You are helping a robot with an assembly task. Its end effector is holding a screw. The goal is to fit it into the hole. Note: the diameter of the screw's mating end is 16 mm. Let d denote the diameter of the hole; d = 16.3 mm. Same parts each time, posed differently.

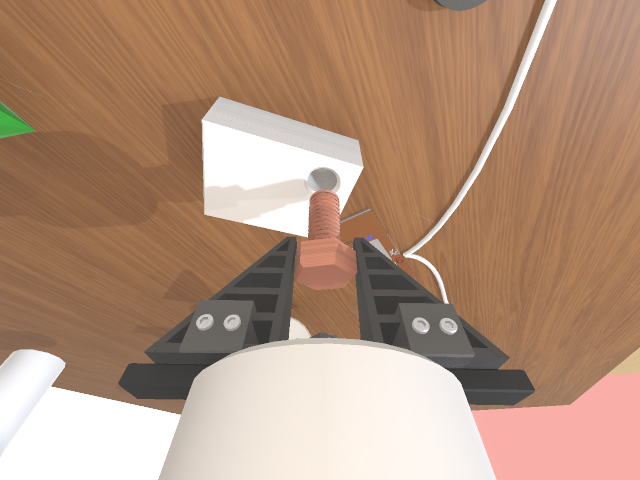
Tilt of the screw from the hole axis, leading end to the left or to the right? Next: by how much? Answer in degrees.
0°

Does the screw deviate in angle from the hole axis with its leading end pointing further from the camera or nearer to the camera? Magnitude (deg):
7° nearer
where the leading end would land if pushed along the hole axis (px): [324, 187]
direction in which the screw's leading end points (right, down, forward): [0.01, -0.81, 0.58]

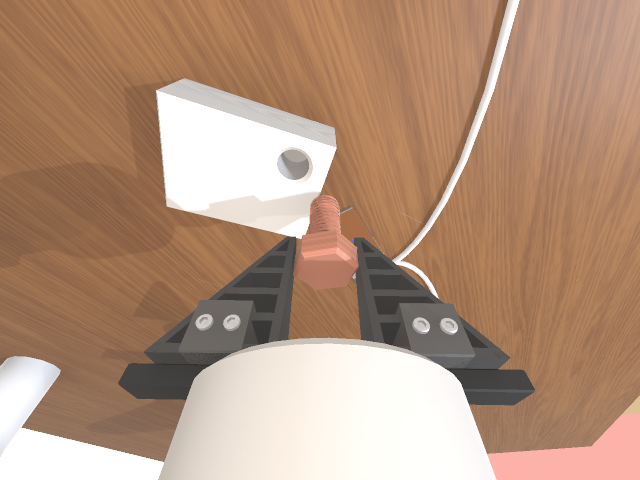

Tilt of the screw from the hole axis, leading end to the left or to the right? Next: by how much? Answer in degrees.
1° left

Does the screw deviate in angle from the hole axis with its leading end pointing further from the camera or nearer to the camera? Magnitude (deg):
3° nearer
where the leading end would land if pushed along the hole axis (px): [324, 202]
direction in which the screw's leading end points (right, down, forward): [0.00, -0.69, 0.72]

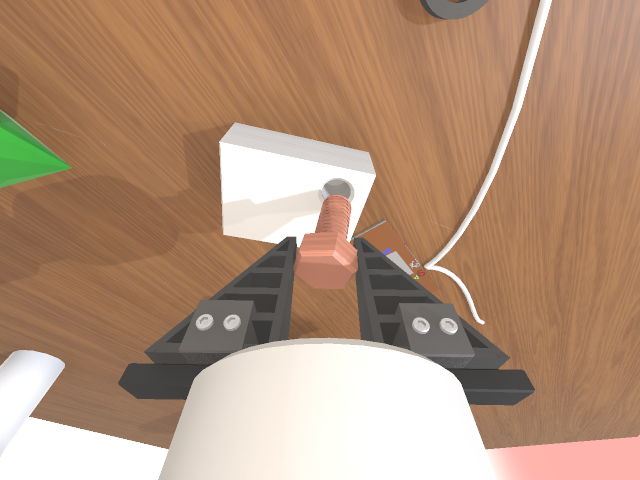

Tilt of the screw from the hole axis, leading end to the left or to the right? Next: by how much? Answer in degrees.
10° right

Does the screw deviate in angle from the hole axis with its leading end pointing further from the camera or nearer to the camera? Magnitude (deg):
3° nearer
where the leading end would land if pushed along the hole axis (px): [336, 197]
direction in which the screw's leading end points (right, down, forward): [0.17, -0.71, 0.69]

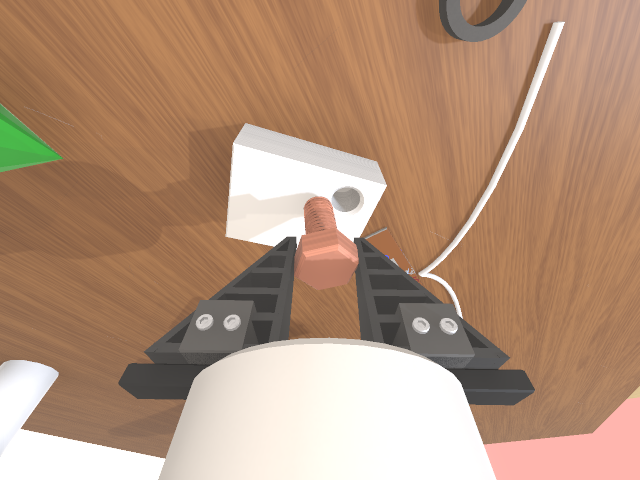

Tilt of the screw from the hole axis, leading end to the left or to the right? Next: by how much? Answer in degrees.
4° left

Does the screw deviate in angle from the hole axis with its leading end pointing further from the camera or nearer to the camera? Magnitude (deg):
1° nearer
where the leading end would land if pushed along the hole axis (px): [317, 202]
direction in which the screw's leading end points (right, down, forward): [-0.09, -0.66, 0.74]

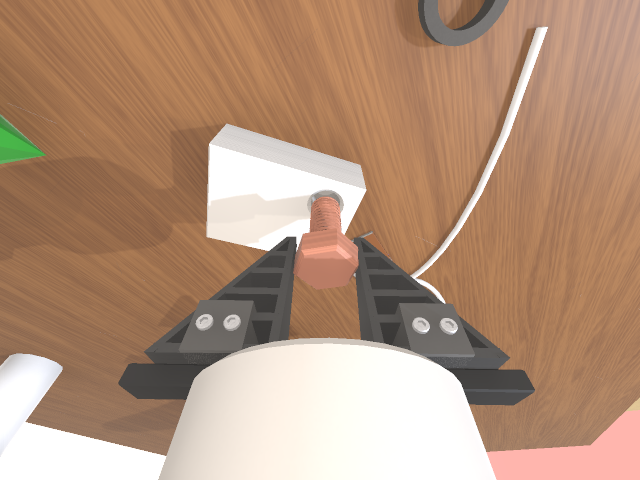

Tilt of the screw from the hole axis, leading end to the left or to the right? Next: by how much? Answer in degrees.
0°

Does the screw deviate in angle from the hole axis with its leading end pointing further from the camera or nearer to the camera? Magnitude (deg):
0°
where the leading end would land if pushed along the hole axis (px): [325, 205]
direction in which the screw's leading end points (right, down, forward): [0.01, -0.66, 0.75]
